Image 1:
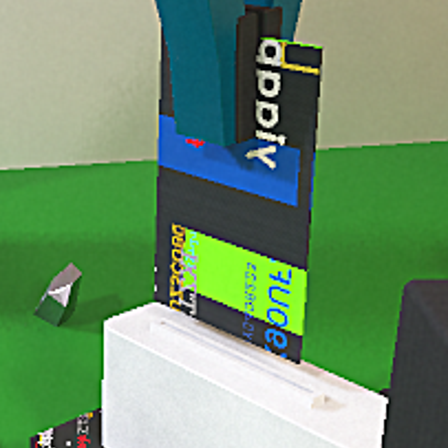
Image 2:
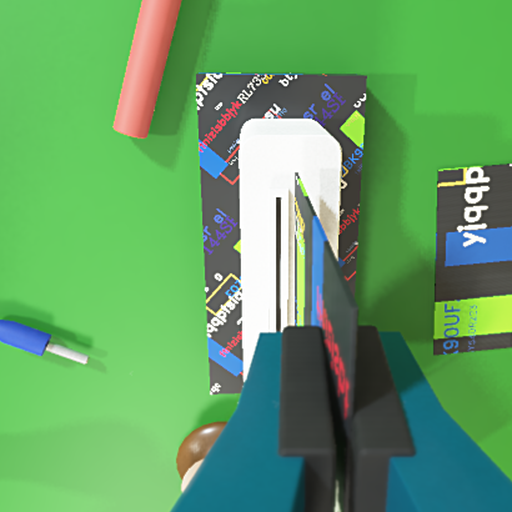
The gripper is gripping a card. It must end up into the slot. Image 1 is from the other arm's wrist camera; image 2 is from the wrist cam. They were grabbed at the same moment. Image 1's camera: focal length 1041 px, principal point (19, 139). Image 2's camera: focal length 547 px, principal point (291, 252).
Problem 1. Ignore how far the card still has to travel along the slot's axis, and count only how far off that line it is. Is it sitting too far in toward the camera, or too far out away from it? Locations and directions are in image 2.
Too far in toward the camera
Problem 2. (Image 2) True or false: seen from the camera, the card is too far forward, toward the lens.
True
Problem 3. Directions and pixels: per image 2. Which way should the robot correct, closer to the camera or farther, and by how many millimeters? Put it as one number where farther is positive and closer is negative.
+6.9 mm
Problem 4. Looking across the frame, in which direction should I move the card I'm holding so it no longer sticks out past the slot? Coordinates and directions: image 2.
To the left.
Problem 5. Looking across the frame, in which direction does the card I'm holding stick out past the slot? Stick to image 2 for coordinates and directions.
To the right.
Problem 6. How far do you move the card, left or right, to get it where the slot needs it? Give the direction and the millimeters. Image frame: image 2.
6.2 mm left
